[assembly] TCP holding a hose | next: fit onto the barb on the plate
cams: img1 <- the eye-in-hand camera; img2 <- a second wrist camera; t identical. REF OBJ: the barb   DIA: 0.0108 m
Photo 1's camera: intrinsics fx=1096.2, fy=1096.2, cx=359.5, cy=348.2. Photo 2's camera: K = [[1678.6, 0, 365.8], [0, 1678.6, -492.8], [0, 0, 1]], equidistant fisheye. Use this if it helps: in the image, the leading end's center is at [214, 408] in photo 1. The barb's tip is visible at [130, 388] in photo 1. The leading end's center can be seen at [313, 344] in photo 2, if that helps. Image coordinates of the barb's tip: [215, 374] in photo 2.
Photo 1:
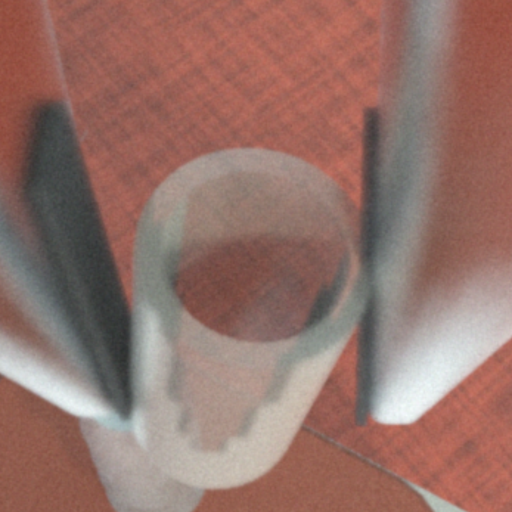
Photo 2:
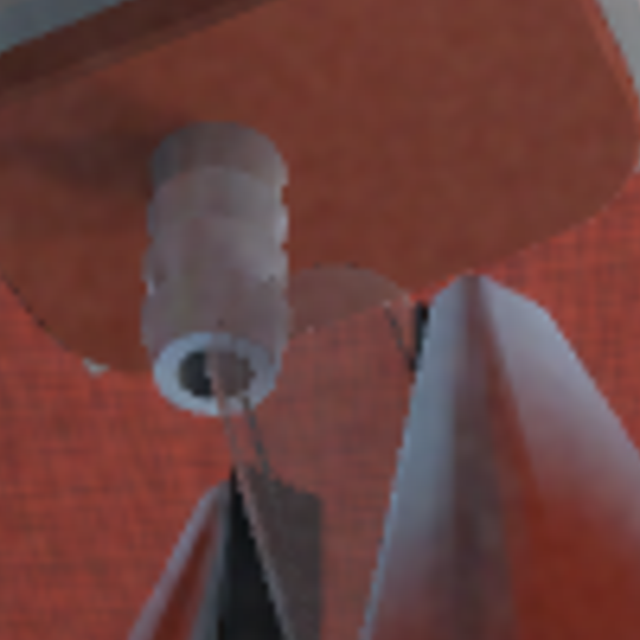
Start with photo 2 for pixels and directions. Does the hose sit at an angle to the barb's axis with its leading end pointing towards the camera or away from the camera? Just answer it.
Away
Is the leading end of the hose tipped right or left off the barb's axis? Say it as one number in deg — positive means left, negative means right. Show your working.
Leading end at [313, 344]
10 mm back along its center line: [350, 446]
If it were straight, that would be at [320, 452]
The difference has a component of 29.9 px right
At about 16.37 px/mm, that's 29.9 / 16.37 = 1.8 mm
Its back end leans asin(1.8 / 10) = 10° that way, so its leading end points left
Answer: 10
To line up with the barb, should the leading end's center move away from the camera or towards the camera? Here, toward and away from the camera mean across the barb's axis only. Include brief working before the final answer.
Photo 2: leading end at [313, 344], barb at [215, 374]
Photo 1: leading end at [214, 408], barb at [130, 388]
Let g be the gap along the axis, d the offset away from photo 2's camera, and s the offset to the right in photo 2
s ≈ 6.6 mm
In photo 2 it looks -2.1 mm out along the axis: 0.71 g + 0.7 d - 0.03 s = -2.1
In photo 1 it looks 6.4 mm across the axis (right is positive): -0.96 d + 0.28 s = 6.4
Solving: g = 2.0 mm, d = -4.7 mm
Answer: Away
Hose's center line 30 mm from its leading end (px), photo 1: [252, 271]
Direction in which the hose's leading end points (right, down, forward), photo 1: [-0.20, 0.33, 0.92]
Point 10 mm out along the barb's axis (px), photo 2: [215, 480]
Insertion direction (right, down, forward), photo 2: [-0.07, -0.27, 0.96]
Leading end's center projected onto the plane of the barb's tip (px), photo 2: [312, 324]
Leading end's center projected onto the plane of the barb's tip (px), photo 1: [216, 417]
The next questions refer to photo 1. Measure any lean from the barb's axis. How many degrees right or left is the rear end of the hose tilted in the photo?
6° right.
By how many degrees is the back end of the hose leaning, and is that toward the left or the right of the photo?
6°, toward the right.
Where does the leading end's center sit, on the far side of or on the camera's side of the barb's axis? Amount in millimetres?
Camera's side, 4.5 mm
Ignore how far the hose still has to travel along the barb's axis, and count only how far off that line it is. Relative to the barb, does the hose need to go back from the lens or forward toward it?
Back from the lens, 4.5 mm.
